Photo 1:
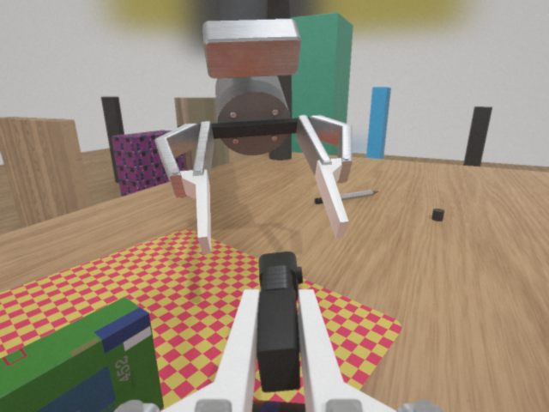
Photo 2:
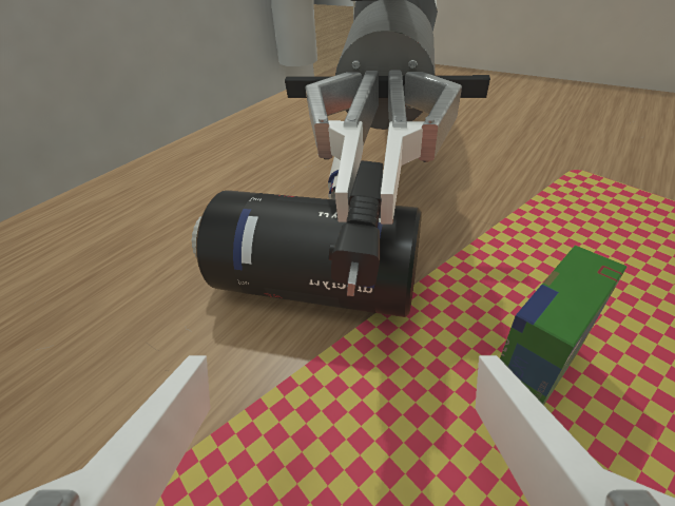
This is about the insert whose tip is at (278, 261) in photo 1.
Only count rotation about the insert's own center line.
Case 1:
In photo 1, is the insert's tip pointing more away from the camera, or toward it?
away
